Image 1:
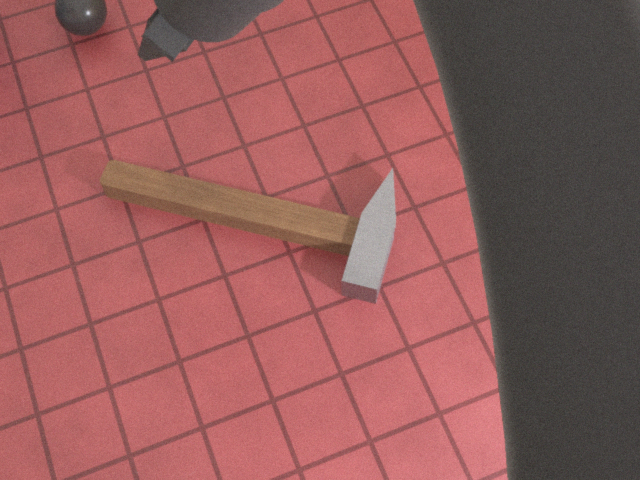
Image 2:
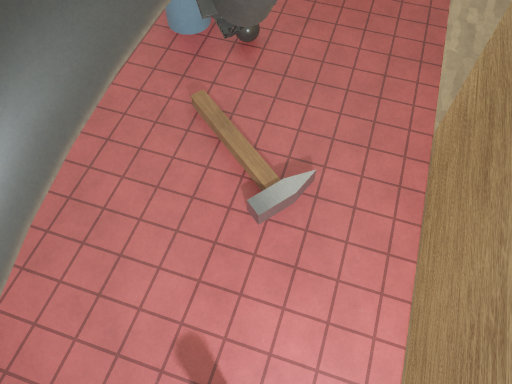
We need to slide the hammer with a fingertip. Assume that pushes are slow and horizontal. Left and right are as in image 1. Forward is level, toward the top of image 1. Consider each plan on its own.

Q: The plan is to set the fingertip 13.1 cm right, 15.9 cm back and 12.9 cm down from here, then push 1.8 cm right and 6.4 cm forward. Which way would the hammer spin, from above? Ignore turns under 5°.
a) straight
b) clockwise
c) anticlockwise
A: a

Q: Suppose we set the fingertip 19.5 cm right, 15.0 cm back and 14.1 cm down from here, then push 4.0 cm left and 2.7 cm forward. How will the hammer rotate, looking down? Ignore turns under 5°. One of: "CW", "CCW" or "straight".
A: CW
